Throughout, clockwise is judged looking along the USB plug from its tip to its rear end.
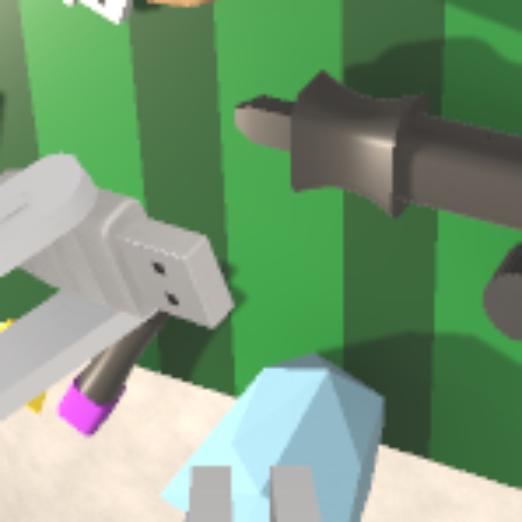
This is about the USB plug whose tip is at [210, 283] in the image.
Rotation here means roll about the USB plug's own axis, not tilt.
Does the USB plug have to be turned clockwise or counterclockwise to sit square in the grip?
Counterclockwise

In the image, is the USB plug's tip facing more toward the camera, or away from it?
Toward

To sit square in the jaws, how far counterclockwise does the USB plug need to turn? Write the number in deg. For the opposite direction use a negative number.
13
